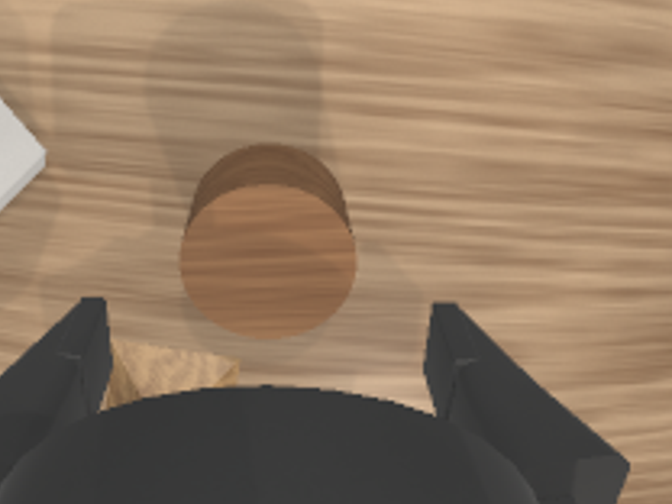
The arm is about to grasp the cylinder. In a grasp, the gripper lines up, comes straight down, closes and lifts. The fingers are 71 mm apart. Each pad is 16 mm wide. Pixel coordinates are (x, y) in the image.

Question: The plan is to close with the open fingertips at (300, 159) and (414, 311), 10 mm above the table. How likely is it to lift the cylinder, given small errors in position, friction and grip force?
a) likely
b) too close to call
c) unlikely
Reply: c
